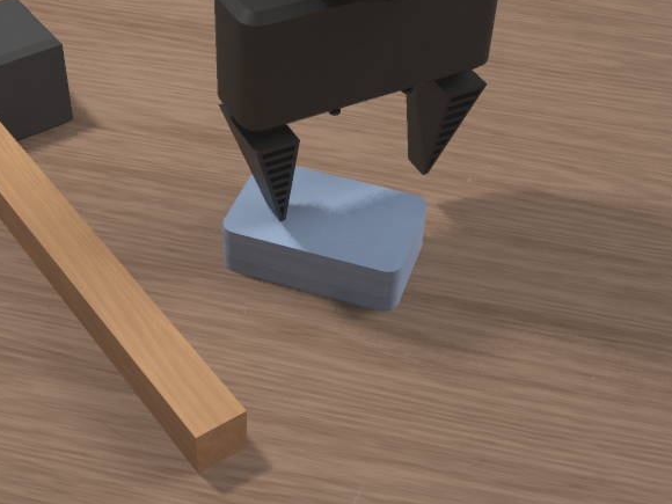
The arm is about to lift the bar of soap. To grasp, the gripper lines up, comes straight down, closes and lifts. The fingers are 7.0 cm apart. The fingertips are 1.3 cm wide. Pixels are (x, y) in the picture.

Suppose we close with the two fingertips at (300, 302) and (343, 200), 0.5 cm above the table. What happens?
It's held firmly, and lifts cleanly.
